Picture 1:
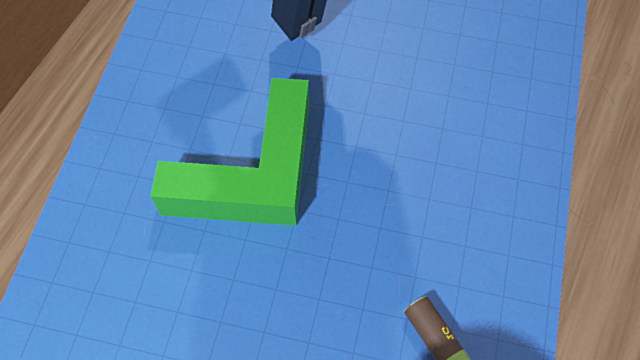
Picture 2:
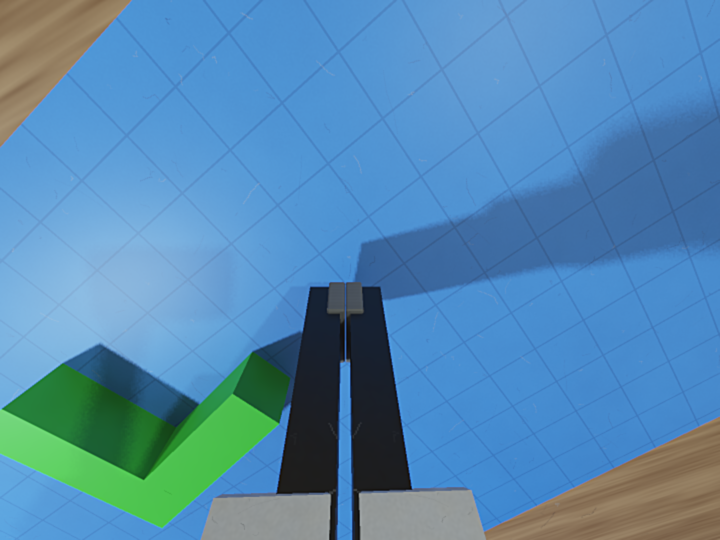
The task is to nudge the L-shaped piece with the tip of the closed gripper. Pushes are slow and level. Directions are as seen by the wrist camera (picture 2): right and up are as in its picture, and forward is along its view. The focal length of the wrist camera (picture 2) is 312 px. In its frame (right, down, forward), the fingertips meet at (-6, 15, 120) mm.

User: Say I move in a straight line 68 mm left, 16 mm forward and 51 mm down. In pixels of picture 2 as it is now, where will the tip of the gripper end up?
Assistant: (190, 420)

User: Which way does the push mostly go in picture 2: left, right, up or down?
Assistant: left

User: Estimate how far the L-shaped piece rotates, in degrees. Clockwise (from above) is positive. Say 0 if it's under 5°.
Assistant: 0

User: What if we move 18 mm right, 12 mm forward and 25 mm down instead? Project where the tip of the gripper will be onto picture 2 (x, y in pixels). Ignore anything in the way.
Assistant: (388, 362)
